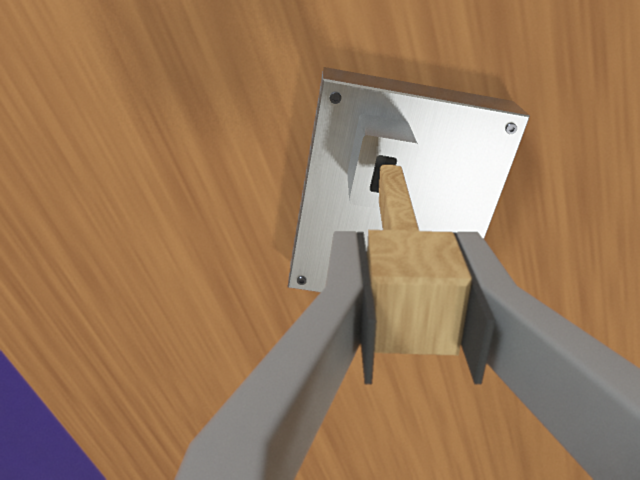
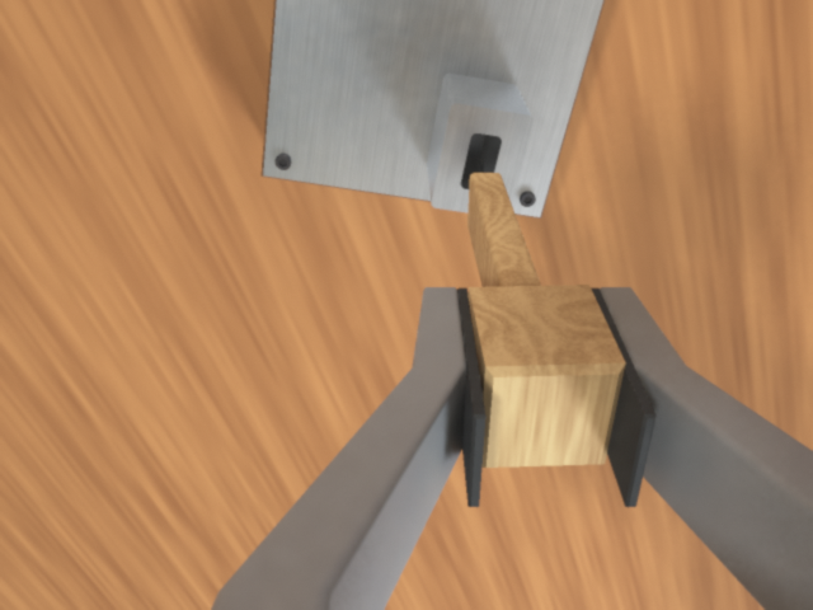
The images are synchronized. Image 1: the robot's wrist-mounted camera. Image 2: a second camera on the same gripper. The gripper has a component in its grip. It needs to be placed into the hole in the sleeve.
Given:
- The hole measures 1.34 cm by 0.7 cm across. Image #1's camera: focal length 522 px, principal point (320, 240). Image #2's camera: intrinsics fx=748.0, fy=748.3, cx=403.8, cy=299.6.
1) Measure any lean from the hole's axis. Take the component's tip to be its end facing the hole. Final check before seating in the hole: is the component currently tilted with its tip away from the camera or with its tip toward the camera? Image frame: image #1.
It is tilted with its tip 2° away from the camera.
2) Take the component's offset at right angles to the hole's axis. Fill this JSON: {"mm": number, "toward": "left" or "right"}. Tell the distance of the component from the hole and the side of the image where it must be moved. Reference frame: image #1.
{"mm": 1, "toward": "left"}
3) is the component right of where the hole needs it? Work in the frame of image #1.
yes
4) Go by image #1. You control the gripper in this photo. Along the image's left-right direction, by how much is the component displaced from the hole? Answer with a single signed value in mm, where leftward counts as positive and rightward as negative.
-1 mm
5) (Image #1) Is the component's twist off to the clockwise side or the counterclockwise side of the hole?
counterclockwise
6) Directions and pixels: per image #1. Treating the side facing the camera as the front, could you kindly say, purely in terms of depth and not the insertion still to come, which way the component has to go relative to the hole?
Toward the back
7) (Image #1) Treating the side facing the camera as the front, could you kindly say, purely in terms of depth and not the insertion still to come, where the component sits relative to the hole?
In front of it
